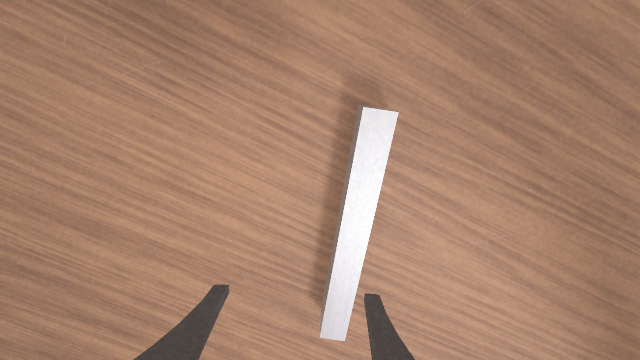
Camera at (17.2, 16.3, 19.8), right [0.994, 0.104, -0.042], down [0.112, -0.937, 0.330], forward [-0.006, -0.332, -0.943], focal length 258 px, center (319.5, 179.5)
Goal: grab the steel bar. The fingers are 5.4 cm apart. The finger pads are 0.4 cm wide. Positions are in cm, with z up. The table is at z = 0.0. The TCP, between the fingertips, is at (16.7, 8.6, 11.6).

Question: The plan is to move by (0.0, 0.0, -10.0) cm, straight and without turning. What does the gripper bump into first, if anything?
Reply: The steel bar

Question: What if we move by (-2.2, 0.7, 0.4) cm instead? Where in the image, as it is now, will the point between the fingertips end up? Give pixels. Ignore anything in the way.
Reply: (239, 277)

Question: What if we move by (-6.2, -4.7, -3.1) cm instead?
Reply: (189, 305)

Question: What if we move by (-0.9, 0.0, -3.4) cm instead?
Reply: (286, 242)

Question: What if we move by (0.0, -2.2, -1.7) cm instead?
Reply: (297, 301)
